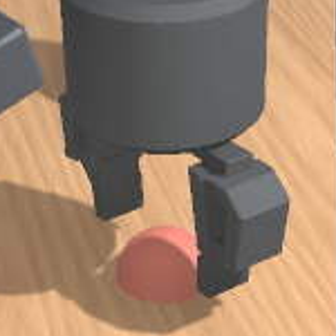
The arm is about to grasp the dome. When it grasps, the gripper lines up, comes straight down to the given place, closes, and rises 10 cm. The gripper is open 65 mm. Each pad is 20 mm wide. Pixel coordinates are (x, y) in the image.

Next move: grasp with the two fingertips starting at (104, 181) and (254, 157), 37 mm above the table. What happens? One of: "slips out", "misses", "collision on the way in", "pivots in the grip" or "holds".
misses
